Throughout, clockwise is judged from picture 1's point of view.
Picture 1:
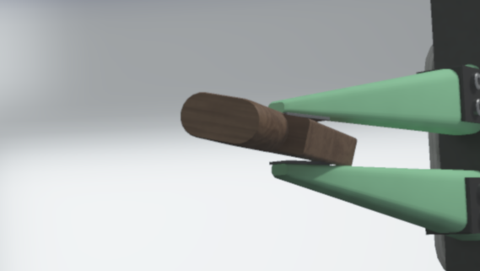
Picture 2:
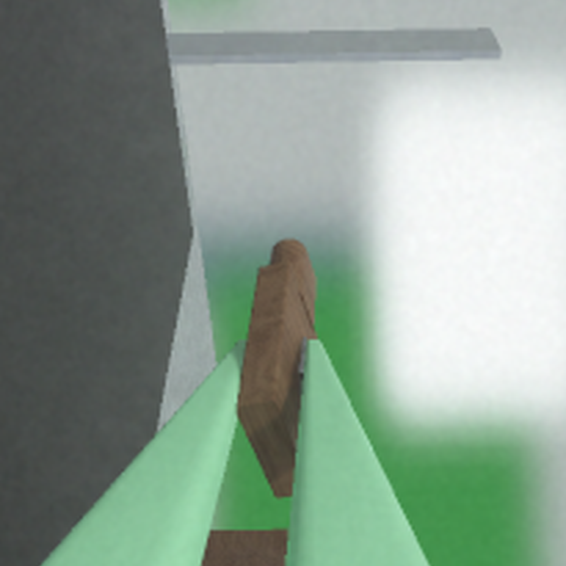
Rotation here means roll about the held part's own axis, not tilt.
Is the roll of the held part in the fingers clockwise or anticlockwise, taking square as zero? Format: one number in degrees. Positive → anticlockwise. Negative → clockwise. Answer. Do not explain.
-15
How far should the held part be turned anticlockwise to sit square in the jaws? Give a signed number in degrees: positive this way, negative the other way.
15
